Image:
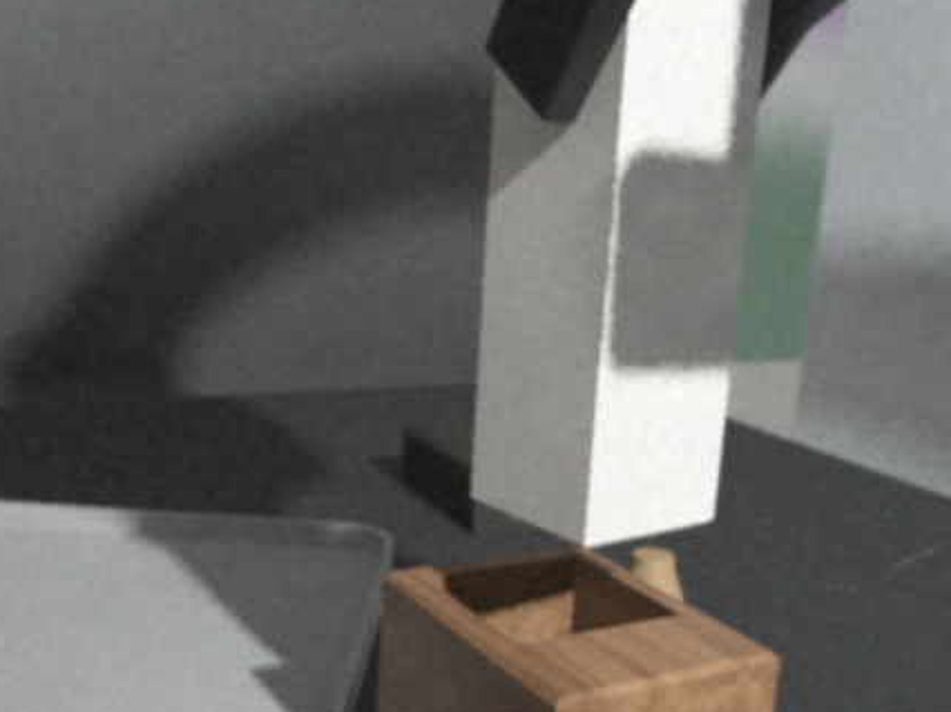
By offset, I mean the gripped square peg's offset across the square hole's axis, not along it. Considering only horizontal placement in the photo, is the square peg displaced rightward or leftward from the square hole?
It's displaced rightward.
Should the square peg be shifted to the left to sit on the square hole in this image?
Yes
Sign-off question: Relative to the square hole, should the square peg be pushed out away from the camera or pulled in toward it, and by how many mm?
Out away from the camera, 6 mm
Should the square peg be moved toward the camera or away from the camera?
away from the camera
